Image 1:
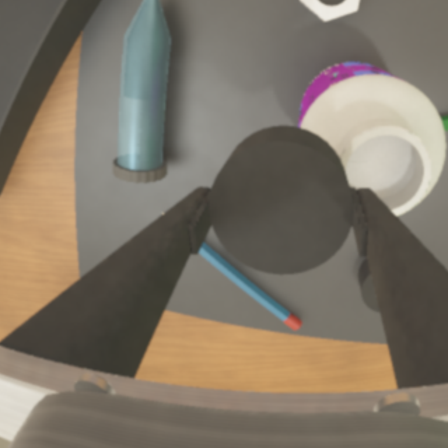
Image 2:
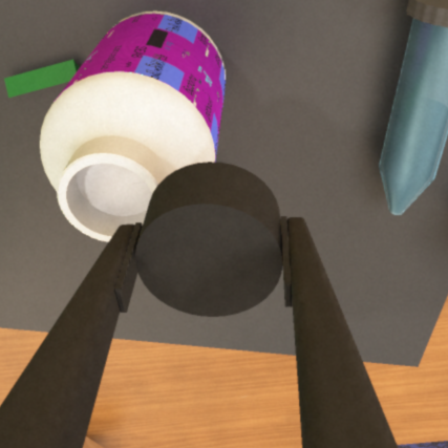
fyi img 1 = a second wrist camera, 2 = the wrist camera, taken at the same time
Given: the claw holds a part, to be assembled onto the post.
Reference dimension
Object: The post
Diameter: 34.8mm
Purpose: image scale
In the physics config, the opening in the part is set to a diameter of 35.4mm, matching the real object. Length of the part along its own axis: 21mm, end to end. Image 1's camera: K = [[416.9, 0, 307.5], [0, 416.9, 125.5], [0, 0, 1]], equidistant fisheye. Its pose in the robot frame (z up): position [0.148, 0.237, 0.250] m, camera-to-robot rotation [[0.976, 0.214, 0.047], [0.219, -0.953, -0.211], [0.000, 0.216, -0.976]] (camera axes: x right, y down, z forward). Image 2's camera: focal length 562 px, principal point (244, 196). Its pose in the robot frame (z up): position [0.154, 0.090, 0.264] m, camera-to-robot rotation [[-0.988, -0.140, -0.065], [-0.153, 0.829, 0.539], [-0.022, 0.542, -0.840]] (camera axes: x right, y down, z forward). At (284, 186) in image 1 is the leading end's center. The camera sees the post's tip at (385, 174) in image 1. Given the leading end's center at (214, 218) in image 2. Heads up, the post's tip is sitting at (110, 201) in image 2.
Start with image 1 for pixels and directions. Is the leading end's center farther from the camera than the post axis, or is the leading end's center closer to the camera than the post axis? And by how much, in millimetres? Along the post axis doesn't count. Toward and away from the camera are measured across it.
Closer, 7 mm

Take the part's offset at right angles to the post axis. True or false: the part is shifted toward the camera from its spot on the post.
True

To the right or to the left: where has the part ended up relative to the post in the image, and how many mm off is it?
To the left, 34 mm

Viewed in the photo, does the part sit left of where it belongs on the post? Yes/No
Yes
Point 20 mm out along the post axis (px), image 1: (396, 195)
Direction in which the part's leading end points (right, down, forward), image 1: [0.00, -0.20, 0.98]
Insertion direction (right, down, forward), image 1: [0.00, -0.22, 0.98]
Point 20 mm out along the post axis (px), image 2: (95, 238)
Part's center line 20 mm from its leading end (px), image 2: (209, 261)
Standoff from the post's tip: 12 mm
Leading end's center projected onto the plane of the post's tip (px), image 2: (216, 197)
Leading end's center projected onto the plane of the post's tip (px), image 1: (286, 174)

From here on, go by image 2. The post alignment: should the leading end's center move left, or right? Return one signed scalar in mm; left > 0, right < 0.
33

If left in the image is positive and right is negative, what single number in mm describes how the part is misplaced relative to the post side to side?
-33 mm
